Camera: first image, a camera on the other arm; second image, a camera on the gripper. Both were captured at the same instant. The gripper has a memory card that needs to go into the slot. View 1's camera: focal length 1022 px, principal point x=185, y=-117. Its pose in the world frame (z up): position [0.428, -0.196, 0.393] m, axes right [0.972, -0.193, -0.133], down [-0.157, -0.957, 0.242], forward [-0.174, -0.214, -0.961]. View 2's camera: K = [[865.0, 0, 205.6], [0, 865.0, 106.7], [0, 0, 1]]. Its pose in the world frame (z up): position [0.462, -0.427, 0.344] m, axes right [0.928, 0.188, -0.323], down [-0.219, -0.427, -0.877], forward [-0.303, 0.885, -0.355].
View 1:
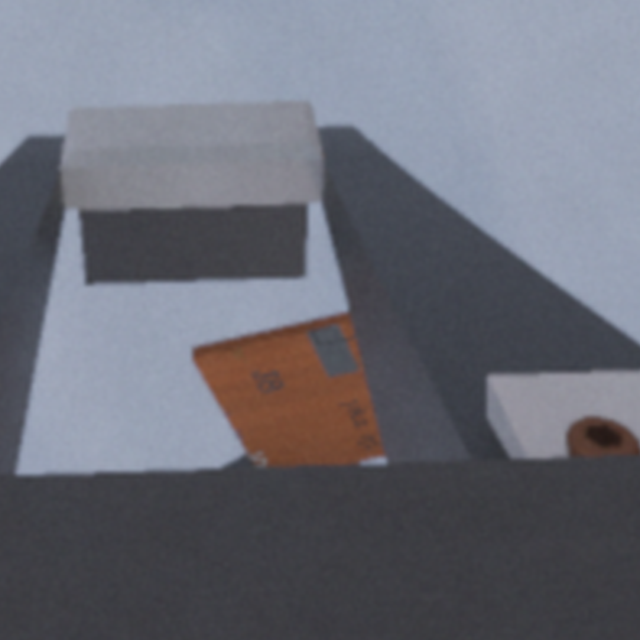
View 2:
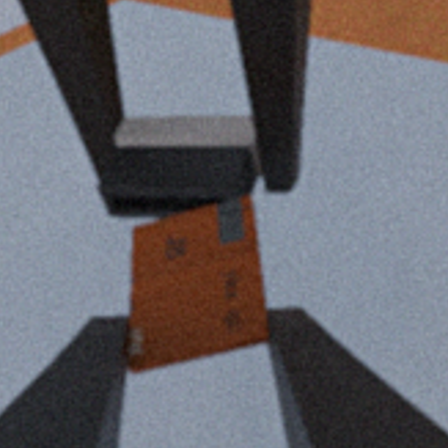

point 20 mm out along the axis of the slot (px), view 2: x=132, y=279
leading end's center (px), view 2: x=192, y=213
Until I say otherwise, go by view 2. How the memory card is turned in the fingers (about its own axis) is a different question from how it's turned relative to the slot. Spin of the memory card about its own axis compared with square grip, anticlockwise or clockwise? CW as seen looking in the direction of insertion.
anticlockwise
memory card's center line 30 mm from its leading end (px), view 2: x=198, y=345
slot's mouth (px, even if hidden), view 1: x=195, y=259
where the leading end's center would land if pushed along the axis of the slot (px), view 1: x=271, y=291
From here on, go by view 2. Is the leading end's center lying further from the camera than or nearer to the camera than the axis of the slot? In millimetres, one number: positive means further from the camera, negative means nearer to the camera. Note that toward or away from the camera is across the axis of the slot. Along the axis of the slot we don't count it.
-10.8
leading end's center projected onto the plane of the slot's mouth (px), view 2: x=205, y=184
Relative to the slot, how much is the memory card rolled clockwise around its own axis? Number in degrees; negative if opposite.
-2.9
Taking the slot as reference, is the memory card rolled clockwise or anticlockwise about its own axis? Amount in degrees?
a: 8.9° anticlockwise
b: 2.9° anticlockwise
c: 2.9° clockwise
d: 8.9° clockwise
b
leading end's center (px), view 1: x=270, y=334
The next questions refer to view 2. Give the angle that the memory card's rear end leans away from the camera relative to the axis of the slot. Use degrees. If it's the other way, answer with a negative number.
-7.6
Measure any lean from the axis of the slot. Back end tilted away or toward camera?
toward
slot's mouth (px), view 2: x=167, y=205
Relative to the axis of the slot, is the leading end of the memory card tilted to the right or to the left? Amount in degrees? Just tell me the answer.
left, 18.3°
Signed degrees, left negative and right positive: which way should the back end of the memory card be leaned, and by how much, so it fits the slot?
-18.3°
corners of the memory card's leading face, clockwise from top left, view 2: x=132, y=225, x=251, y=194, x=254, y=201, x=135, y=232
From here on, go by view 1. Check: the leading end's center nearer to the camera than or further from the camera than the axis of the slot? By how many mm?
nearer, 5.6 mm
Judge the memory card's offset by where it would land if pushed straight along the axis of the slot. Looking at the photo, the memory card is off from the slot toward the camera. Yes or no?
Yes
